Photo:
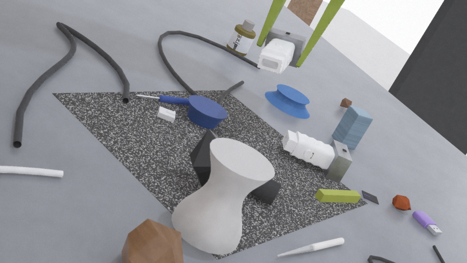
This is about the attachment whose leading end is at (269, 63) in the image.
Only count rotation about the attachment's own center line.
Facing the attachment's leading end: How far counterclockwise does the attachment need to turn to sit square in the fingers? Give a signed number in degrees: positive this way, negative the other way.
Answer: -12.9
